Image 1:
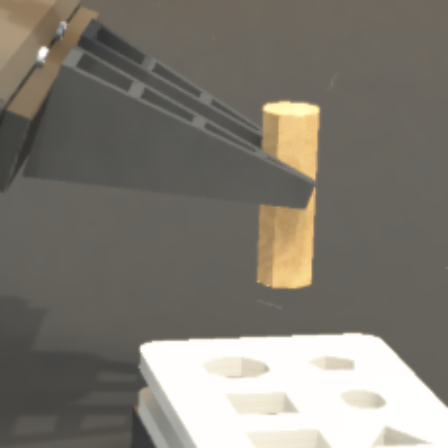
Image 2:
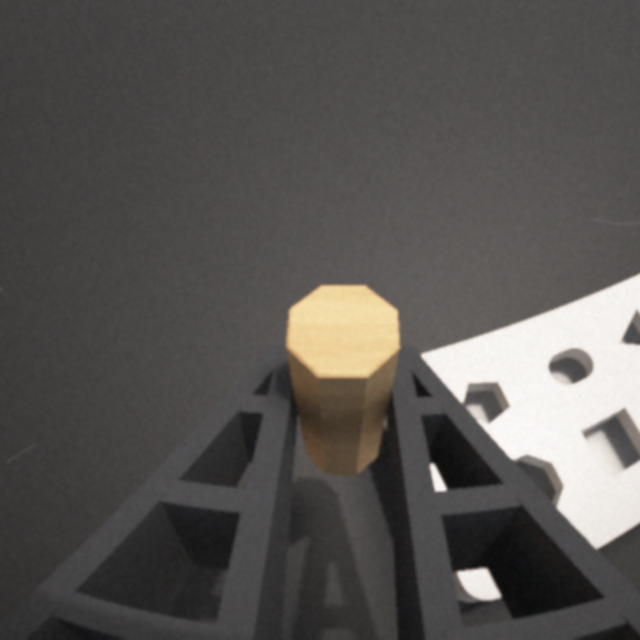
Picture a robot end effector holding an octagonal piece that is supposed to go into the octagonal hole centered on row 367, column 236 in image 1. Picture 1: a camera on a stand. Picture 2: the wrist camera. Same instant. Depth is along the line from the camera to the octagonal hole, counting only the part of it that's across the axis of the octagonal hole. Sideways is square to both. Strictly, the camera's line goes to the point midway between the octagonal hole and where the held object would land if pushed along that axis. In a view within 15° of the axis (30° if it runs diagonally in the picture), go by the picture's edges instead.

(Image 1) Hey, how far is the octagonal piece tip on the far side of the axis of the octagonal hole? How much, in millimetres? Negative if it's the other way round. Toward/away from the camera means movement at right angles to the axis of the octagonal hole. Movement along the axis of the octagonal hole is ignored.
36
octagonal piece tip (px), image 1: (284, 281)
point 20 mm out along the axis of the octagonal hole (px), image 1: (239, 280)
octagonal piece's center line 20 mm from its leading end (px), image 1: (287, 198)
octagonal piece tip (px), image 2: (341, 444)
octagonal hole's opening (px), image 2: (528, 488)
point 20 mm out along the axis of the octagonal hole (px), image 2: (565, 457)
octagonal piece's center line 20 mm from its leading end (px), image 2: (342, 402)
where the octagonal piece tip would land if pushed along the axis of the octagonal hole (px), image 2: (341, 458)
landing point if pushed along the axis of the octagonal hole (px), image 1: (282, 318)
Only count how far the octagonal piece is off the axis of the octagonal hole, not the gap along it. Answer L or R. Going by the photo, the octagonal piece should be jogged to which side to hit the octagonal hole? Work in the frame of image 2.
R
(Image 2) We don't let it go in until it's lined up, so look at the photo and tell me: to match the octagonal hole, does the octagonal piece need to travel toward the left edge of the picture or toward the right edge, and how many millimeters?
Toward the right edge, 35 mm
